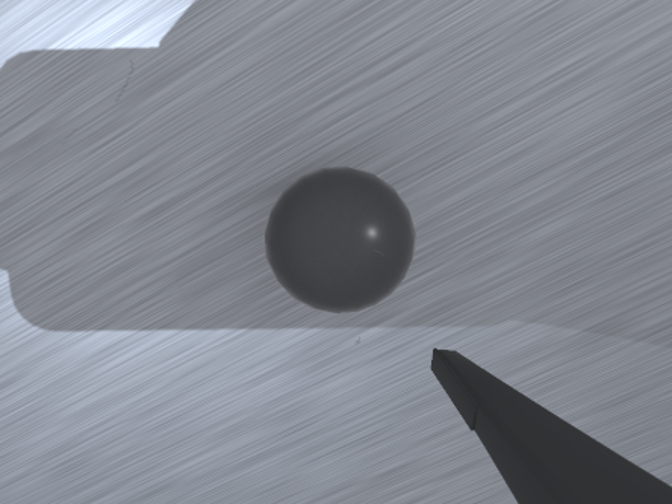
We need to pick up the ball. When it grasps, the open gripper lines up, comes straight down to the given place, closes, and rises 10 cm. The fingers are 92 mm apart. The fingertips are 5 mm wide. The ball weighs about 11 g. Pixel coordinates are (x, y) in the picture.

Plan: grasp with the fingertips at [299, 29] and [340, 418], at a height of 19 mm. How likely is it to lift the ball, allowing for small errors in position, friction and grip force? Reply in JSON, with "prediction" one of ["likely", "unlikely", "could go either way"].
{"prediction": "likely"}
